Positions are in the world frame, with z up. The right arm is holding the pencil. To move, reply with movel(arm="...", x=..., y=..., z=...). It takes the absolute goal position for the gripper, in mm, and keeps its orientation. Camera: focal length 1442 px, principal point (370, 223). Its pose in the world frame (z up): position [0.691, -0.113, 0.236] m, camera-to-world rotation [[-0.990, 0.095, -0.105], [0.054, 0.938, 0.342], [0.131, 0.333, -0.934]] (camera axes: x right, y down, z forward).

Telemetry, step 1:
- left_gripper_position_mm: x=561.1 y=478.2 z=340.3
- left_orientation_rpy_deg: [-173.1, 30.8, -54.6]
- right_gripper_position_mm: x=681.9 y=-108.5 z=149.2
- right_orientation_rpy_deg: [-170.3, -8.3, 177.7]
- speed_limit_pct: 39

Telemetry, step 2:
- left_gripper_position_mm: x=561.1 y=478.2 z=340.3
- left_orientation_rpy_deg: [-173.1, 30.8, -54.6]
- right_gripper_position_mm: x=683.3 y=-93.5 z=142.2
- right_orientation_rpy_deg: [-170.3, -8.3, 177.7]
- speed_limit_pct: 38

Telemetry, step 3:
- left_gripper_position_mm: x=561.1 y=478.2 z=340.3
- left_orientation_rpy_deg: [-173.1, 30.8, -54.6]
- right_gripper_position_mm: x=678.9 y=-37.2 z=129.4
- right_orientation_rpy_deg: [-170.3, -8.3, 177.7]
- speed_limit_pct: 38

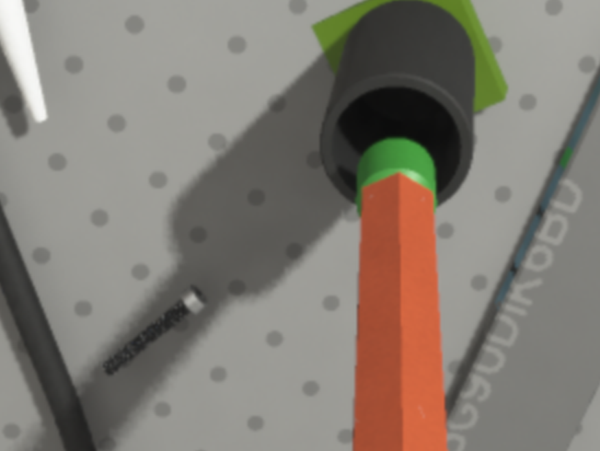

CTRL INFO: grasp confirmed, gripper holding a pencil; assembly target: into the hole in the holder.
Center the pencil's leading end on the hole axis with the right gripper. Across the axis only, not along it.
movel(arm="right", x=678.9, y=-39.6, z=129.6)
